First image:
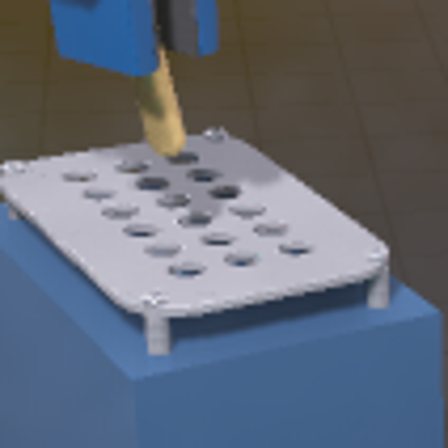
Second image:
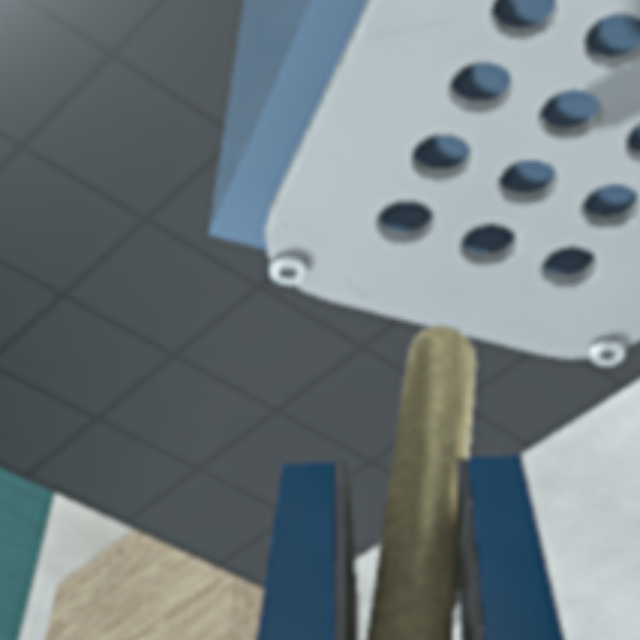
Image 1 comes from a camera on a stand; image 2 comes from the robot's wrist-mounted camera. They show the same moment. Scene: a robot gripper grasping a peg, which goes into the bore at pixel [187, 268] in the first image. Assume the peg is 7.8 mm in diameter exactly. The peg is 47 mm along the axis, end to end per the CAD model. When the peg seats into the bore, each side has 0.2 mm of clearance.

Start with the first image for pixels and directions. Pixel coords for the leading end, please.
[171, 155]

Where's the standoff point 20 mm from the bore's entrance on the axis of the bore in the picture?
[179, 179]

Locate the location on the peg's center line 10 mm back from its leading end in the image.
[159, 111]

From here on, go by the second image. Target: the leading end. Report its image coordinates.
[444, 334]

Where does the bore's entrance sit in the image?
[406, 223]

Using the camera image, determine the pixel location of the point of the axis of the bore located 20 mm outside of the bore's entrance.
[412, 345]

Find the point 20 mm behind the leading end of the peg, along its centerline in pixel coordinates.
[426, 492]

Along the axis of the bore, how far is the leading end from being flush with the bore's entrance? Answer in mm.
23.0 mm

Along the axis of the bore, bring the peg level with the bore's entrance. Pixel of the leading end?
[432, 192]

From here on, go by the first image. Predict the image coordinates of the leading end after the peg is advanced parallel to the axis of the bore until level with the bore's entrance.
[179, 257]

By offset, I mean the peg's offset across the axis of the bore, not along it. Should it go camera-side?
Yes.

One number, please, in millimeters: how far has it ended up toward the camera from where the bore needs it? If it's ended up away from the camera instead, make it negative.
-6.6 mm

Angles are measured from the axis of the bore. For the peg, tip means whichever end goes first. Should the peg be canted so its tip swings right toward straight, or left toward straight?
Left
